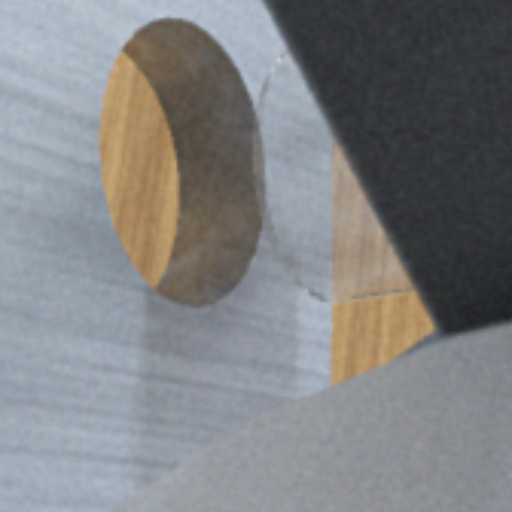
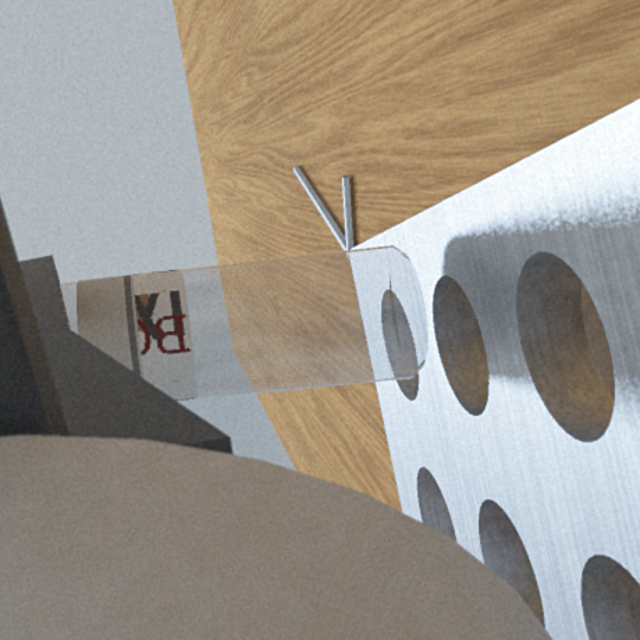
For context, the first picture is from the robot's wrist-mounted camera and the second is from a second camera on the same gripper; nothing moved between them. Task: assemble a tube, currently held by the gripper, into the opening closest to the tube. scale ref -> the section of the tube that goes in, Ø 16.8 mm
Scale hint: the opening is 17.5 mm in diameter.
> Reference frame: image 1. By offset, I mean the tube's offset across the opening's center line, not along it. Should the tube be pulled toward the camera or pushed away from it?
pulled

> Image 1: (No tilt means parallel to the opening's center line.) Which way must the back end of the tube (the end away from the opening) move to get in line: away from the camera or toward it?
Toward it

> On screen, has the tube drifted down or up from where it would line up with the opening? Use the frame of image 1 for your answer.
Down
